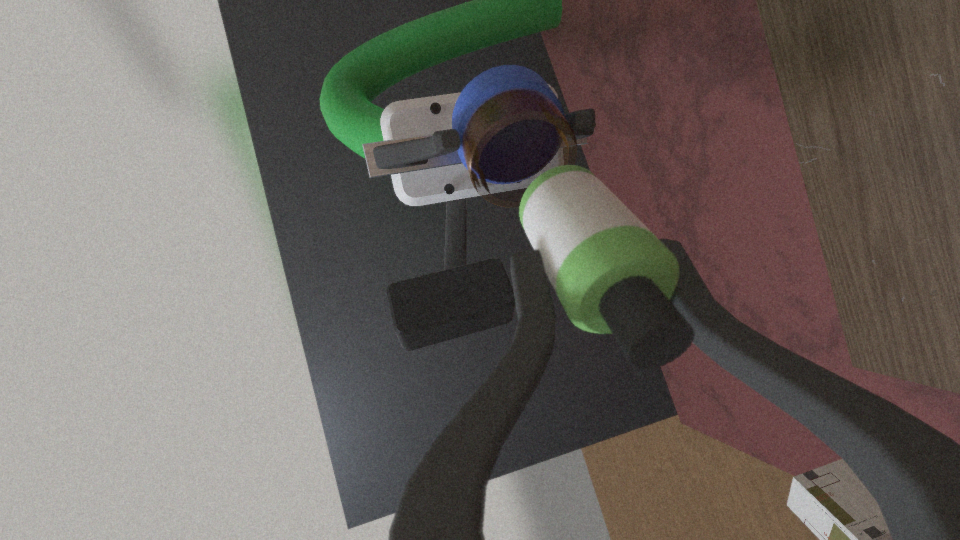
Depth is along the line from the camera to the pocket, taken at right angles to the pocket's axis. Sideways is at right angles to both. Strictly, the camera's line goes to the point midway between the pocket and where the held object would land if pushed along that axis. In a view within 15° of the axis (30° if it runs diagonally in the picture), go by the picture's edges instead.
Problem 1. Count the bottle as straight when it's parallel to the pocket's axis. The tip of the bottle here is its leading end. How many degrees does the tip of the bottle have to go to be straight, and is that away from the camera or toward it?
9°, toward the camera
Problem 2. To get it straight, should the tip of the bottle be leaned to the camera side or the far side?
Lean it 9° to the camera side.
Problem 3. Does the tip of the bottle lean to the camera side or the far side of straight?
It leans to the far side, by 9°.
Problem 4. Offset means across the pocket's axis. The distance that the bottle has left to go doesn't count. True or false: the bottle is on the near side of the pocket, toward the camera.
False
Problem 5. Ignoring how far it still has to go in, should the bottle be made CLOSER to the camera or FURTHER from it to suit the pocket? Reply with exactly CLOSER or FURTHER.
CLOSER
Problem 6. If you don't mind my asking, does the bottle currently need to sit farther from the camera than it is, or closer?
closer
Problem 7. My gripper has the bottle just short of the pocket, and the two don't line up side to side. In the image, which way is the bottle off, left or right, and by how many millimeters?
Right, 4 mm
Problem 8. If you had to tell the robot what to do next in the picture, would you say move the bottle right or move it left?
I'd say move it left.
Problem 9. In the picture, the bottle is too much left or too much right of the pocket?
Too much right
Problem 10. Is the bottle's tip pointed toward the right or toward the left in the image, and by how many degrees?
Toward the left, 4°
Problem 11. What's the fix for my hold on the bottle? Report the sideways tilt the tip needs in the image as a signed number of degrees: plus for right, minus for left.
4°
